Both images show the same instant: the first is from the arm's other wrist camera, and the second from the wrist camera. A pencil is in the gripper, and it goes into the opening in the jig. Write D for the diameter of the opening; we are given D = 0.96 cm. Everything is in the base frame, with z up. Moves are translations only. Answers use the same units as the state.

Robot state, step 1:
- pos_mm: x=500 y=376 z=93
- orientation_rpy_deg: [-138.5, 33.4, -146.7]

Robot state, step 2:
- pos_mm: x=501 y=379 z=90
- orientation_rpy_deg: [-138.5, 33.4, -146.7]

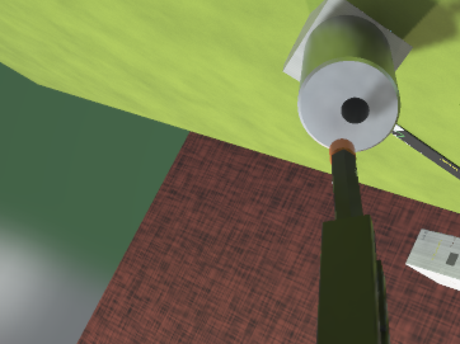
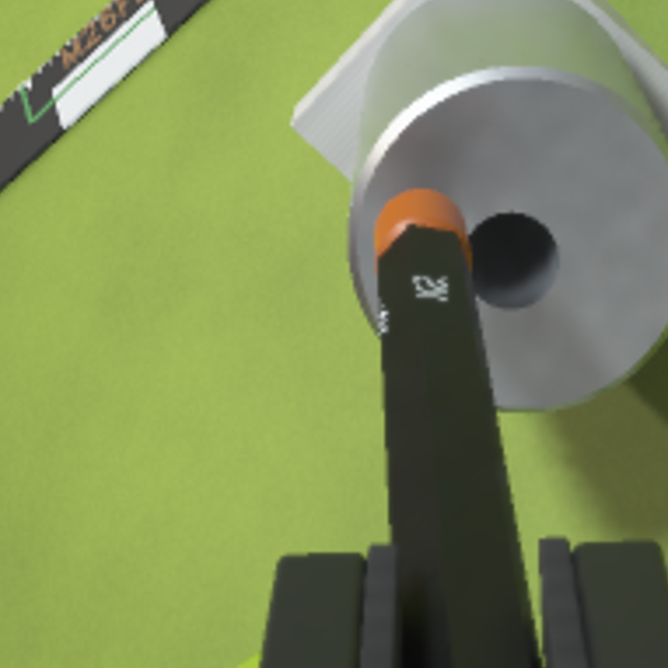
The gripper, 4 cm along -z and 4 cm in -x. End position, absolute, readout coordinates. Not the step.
x=461 y=379 z=50

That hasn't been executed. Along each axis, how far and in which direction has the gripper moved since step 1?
x=1 y=3 z=-3
